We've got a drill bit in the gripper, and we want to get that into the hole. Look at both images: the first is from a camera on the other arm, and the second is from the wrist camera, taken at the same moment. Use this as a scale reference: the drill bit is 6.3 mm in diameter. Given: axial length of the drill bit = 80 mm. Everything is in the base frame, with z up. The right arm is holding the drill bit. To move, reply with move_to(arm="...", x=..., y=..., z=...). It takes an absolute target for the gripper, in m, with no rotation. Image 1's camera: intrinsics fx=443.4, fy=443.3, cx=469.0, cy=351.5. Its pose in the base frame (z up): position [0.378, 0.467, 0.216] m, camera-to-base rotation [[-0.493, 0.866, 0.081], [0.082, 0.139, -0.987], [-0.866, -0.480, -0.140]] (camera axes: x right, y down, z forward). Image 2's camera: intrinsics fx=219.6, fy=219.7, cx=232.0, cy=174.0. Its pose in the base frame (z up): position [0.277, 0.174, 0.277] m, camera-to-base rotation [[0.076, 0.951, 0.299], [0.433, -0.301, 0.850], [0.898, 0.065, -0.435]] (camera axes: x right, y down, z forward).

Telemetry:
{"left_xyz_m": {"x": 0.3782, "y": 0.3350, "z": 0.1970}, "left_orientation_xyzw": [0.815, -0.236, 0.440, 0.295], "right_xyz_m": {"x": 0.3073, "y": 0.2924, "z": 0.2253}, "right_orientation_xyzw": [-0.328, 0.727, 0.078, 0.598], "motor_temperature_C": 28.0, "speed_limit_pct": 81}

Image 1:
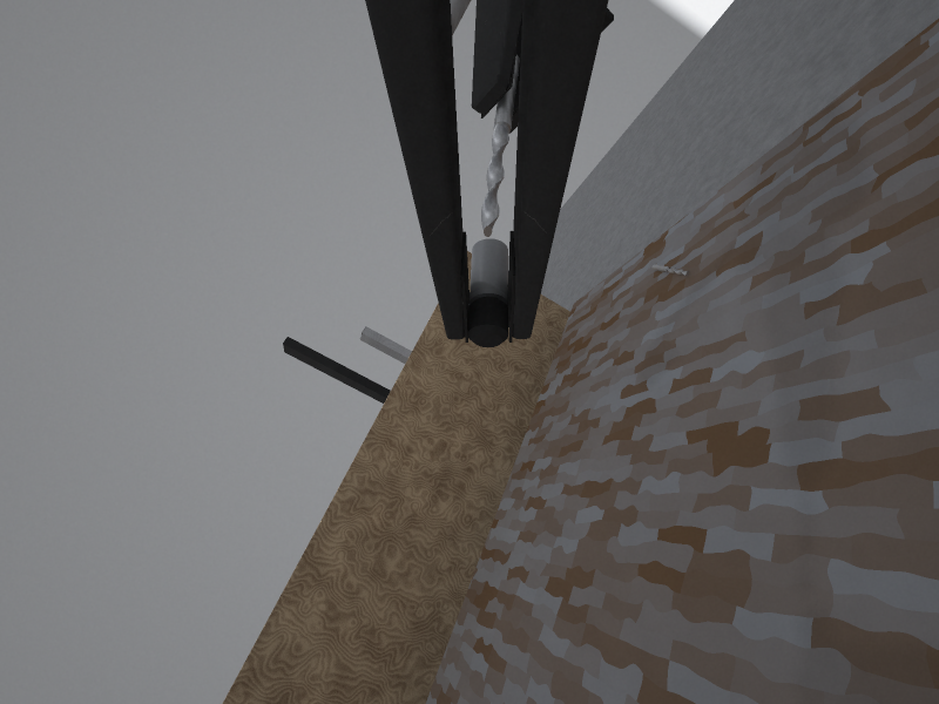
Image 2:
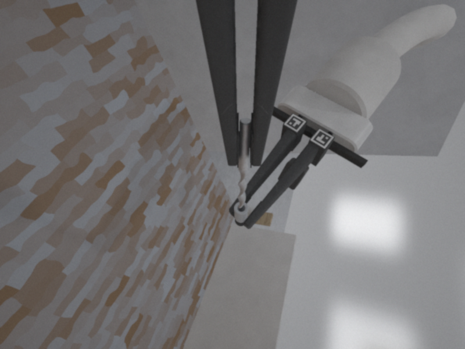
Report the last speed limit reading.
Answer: 81%

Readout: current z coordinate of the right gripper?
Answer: 0.2253

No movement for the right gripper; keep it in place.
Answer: move_to(arm="right", x=0.3073, y=0.2924, z=0.2253)

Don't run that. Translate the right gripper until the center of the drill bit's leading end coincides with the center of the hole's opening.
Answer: move_to(arm="right", x=0.3131, y=0.2990, z=0.2220)
